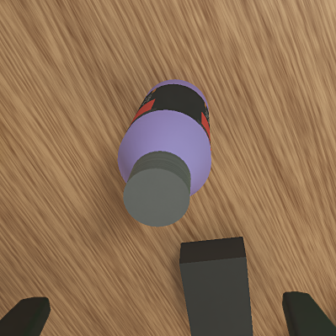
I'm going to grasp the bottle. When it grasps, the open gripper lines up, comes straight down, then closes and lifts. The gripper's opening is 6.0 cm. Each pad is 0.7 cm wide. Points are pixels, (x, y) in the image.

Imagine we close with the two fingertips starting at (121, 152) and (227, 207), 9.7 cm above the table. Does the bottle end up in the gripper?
Yes
